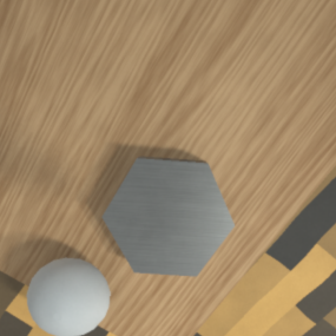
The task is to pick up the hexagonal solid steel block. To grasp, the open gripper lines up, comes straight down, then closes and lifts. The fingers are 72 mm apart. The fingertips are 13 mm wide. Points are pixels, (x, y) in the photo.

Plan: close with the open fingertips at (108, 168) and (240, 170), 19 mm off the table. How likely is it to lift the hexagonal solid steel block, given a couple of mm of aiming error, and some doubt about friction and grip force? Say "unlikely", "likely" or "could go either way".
could go either way
